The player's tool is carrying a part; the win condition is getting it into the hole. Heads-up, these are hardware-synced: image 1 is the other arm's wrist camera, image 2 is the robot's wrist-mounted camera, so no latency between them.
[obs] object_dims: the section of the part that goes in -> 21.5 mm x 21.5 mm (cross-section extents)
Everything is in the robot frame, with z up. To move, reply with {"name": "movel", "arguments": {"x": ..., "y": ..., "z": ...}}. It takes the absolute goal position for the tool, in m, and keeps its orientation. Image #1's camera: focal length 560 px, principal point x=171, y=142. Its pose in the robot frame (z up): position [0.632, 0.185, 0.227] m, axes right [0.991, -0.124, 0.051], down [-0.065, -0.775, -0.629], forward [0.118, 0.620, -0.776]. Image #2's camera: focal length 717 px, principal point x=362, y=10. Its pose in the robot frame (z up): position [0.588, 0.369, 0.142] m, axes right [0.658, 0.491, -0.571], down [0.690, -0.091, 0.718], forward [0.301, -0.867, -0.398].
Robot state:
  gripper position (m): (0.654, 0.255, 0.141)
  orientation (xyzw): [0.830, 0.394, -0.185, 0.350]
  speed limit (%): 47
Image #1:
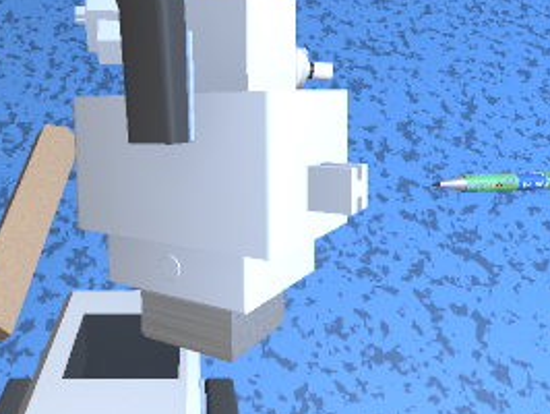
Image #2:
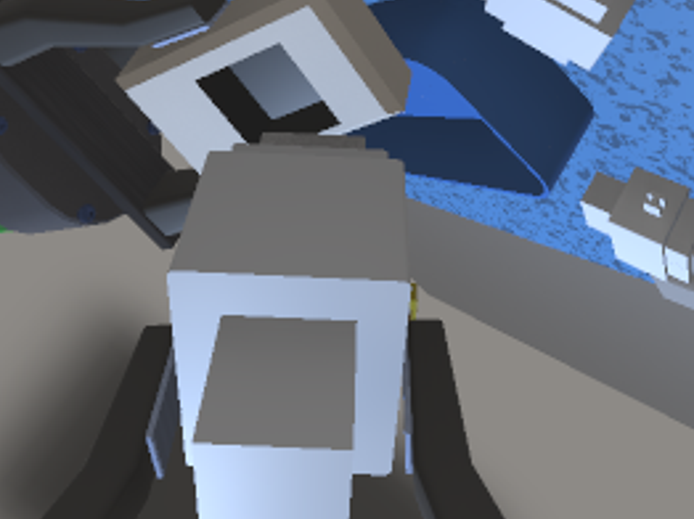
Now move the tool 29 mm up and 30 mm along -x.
{"name": "movel", "arguments": {"x": 0.624, "y": 0.255, "z": 0.170}}
